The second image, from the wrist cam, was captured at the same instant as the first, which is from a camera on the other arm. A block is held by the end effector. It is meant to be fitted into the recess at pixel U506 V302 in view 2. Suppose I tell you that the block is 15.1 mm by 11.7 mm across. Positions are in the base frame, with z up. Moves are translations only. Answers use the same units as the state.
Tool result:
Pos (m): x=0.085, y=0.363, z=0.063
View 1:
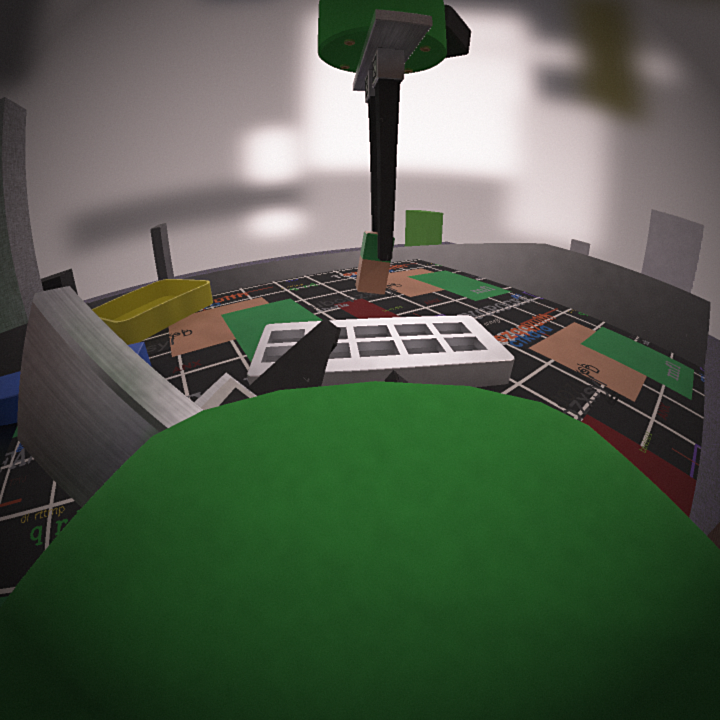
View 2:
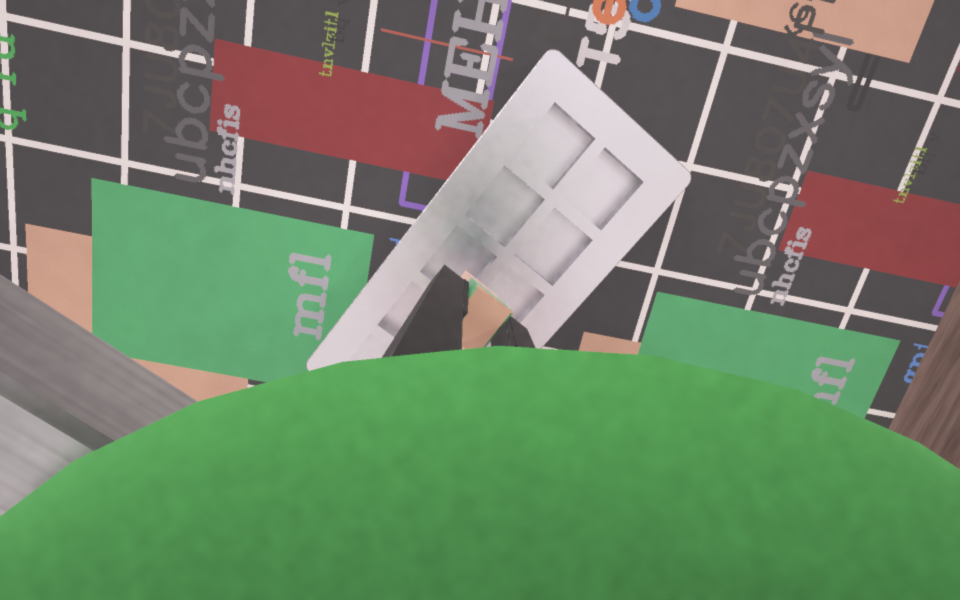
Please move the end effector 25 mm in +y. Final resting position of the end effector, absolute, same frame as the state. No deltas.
x=0.085, y=0.388, z=0.063
